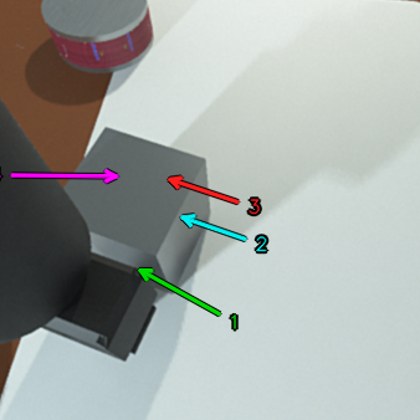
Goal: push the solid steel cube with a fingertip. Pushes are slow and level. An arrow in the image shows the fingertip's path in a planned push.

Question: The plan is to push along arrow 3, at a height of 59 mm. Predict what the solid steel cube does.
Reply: It slides, and turns counterclockwise by about 10° (seen from above).
